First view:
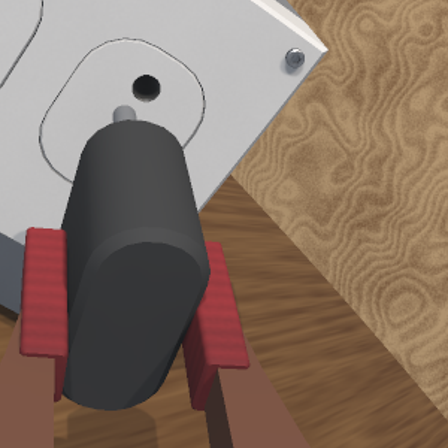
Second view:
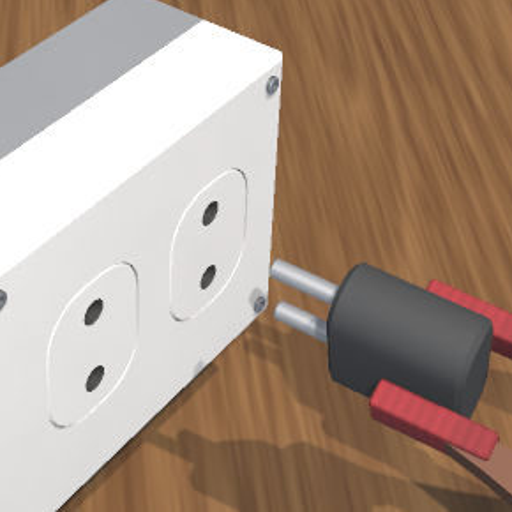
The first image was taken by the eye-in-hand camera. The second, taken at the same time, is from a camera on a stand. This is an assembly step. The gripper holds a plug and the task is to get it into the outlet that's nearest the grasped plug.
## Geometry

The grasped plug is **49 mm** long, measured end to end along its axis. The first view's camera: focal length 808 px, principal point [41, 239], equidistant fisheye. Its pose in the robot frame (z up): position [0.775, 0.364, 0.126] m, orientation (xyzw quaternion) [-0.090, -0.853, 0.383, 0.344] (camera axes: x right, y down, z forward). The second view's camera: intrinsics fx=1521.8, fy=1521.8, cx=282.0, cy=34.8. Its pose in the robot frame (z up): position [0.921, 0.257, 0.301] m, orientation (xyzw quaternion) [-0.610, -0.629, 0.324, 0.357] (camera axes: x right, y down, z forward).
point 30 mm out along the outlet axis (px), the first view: [124, 185]
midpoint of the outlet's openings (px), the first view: [121, 122]
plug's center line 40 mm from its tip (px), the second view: [438, 364]

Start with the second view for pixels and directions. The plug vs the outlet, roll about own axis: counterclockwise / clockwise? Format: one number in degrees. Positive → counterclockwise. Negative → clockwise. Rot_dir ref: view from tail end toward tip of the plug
19

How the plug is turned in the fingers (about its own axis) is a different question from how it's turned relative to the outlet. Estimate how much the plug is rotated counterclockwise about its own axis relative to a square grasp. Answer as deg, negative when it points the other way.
-7

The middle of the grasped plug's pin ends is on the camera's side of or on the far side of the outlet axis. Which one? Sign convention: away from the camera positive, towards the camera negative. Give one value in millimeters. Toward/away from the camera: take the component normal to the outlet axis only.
-2
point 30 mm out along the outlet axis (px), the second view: [318, 299]
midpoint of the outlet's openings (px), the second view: [209, 245]
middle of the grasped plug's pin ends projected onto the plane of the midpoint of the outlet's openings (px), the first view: [110, 117]
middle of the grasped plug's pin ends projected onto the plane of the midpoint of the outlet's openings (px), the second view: [202, 252]

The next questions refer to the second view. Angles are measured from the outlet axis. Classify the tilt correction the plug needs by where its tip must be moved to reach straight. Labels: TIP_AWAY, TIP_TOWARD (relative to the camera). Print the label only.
TIP_AWAY
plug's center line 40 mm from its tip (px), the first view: [124, 294]
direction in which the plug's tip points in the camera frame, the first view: [0.02, -0.61, 0.79]
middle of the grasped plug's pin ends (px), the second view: [274, 288]
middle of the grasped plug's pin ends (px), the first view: [111, 156]

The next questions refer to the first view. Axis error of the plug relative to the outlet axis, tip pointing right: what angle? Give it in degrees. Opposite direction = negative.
-3

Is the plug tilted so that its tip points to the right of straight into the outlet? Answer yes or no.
no

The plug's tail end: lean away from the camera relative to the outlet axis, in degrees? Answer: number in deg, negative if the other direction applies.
7
